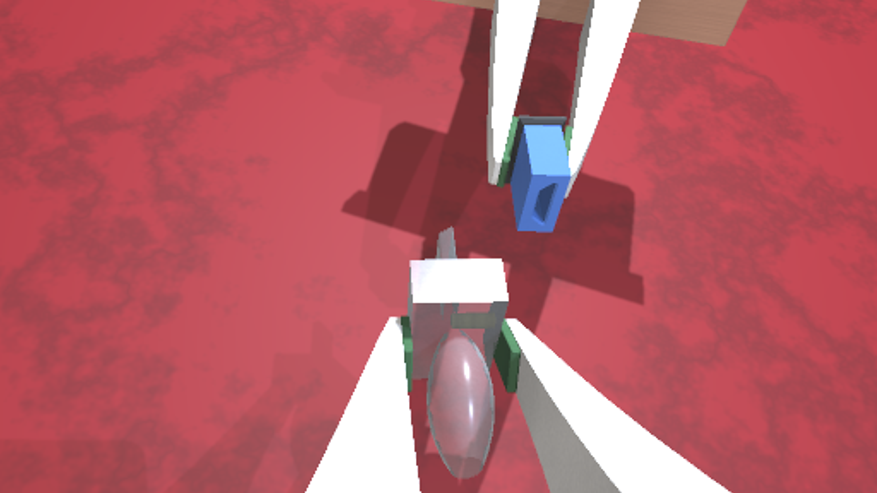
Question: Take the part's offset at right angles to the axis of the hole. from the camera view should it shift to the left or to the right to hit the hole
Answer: to the right

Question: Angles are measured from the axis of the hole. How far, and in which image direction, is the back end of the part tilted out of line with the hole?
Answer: 2° to the right
